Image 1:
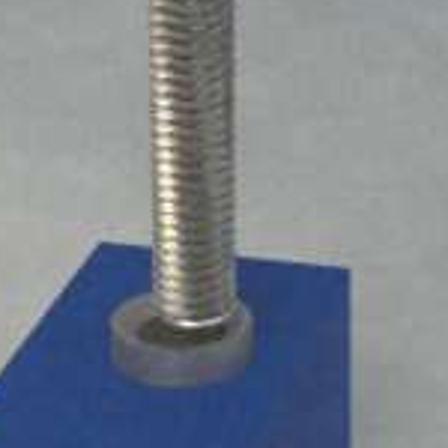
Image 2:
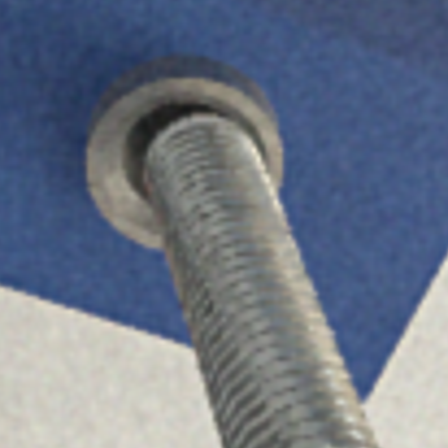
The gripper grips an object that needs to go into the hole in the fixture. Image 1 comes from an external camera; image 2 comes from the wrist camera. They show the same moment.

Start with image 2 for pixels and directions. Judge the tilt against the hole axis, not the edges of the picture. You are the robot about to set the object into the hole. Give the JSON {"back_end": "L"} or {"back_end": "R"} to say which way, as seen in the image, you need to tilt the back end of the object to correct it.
{"back_end": "L"}
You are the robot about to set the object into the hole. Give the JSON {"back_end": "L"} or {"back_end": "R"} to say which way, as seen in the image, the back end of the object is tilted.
{"back_end": "R"}
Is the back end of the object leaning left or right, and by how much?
Right, 7°
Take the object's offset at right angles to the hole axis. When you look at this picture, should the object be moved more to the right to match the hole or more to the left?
left
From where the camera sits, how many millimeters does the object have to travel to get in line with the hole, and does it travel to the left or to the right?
2 mm, to the left
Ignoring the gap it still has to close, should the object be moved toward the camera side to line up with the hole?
No
